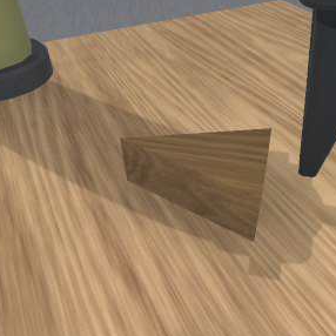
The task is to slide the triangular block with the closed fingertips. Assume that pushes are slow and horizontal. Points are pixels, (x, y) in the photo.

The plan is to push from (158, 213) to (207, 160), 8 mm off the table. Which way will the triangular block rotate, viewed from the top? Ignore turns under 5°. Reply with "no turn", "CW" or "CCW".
CW
